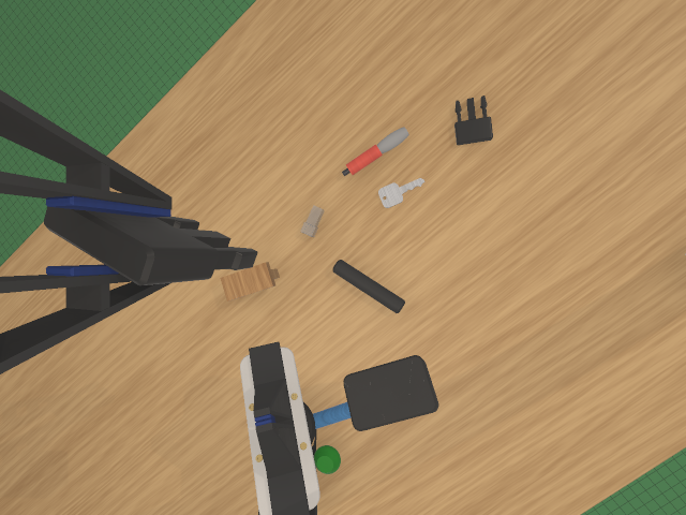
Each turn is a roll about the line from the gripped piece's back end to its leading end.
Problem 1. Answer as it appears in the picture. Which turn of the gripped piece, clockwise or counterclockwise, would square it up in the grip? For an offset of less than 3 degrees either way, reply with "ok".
counterclockwise
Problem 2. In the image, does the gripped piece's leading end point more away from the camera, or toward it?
away
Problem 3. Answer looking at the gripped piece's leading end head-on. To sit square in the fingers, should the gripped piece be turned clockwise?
yes
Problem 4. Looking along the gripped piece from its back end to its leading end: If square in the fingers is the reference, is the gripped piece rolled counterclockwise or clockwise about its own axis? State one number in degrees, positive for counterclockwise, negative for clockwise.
-23
